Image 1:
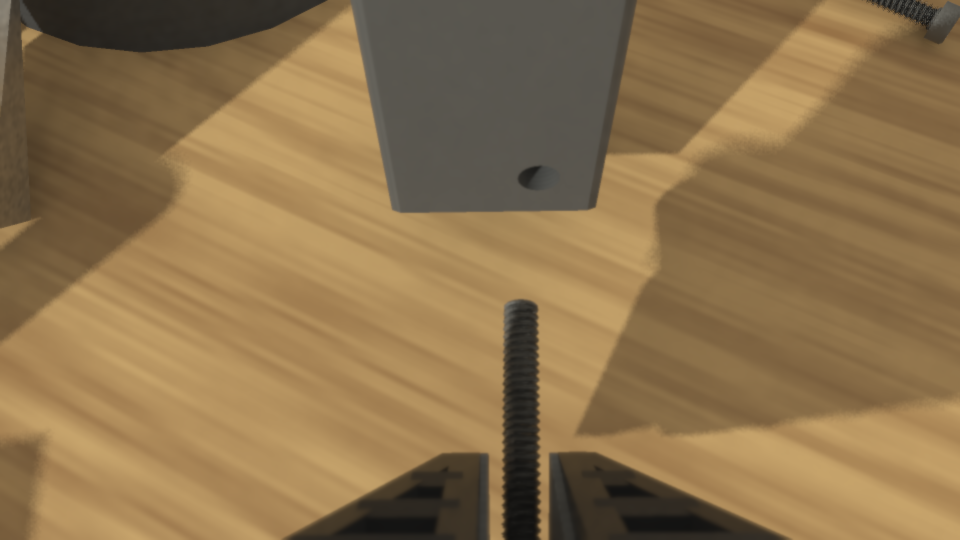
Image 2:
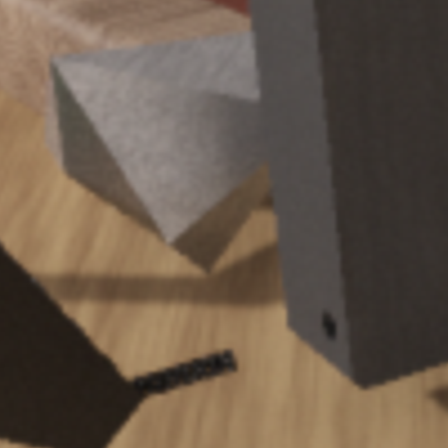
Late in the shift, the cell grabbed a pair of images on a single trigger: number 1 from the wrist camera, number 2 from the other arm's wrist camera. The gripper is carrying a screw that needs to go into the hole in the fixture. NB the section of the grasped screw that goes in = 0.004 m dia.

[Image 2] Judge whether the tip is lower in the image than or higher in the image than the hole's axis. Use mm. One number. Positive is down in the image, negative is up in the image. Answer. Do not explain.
+0.6
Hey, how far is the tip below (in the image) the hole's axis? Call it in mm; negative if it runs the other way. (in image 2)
+0.6
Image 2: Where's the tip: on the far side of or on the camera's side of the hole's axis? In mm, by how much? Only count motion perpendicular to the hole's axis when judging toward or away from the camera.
far side, 3.2 mm
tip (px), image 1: (520, 306)
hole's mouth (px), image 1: (538, 178)
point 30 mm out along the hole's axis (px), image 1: (551, 421)
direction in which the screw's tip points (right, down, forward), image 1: [0.03, -0.88, 0.48]
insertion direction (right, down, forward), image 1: [0.00, -0.87, 0.49]
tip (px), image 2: (232, 359)
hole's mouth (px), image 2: (329, 326)
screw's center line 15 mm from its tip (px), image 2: (143, 386)
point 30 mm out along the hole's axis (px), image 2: (153, 379)
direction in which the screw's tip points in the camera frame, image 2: [0.89, -0.31, 0.33]
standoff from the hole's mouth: 15.9 mm
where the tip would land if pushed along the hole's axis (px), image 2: (323, 332)
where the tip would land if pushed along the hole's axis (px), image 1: (516, 188)
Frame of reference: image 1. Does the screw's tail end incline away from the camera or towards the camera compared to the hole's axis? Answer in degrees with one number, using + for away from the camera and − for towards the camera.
0
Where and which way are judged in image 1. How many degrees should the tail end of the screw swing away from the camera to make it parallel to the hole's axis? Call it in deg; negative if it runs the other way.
0
